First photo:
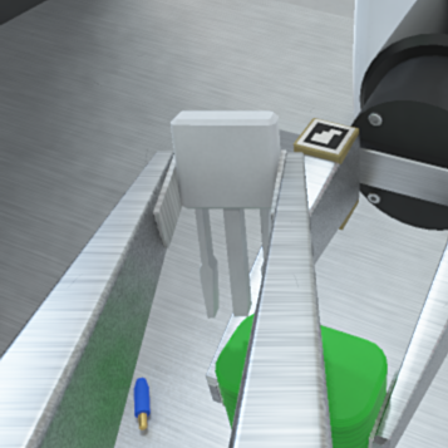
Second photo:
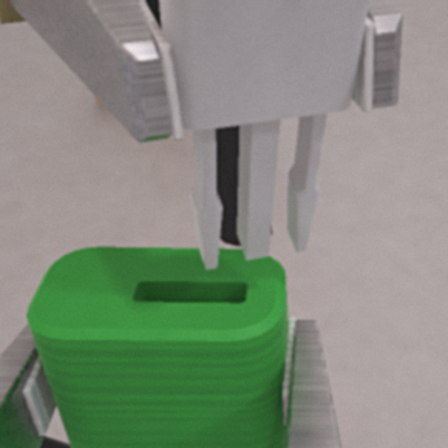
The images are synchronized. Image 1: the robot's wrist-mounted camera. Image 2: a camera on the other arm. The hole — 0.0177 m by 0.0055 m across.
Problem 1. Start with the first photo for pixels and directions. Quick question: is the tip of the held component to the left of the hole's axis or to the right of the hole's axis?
left
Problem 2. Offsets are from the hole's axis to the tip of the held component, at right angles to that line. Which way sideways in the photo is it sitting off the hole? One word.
left
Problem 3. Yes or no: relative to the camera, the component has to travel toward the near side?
Yes
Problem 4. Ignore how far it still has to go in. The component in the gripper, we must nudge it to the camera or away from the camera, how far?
To the camera, 6.7 mm.
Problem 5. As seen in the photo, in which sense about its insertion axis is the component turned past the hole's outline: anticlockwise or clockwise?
anticlockwise
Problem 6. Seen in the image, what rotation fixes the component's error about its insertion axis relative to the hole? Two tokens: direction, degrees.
clockwise 21
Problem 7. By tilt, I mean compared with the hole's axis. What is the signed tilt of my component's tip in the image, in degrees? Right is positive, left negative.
-4°
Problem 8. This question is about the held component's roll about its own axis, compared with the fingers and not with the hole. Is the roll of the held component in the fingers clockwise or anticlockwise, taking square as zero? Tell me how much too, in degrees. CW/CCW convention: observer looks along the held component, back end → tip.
0°
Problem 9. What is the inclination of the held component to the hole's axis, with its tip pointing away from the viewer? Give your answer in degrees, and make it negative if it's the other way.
-19
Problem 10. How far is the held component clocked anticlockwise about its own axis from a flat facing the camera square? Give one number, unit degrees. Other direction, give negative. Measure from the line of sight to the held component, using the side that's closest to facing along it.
-13
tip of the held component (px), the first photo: [243, 311]
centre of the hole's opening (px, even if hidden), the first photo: [285, 349]
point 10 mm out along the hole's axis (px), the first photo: [281, 325]
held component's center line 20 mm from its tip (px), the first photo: [236, 236]
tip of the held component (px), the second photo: [252, 246]
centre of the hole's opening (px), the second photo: [191, 291]
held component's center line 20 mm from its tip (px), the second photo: [258, 151]
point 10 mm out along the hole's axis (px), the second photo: [182, 238]
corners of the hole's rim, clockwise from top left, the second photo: [138, 280], [248, 282], [245, 303], [131, 302]
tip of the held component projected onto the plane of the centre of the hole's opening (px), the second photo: [256, 295]
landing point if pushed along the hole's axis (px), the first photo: [247, 334]
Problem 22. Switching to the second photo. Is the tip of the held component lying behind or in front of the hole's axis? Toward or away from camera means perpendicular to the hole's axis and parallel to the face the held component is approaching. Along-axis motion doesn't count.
in front
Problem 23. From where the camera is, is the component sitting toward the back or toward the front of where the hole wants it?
front
